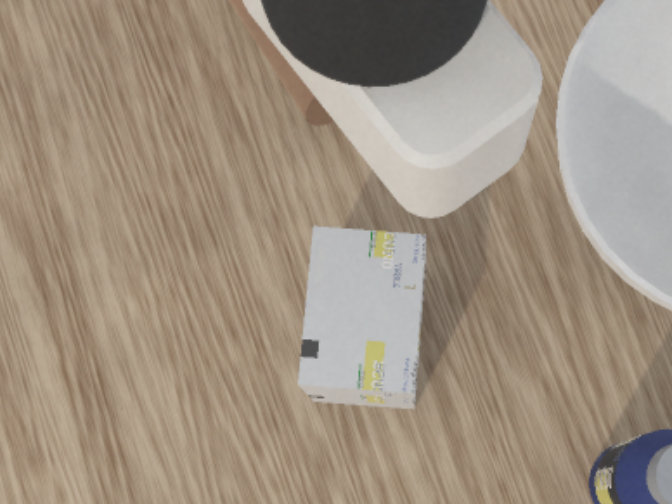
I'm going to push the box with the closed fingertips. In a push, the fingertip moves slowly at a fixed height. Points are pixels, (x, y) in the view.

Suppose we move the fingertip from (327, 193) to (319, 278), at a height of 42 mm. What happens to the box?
It slides, and turns counterclockwise by about 20° (seen from above).
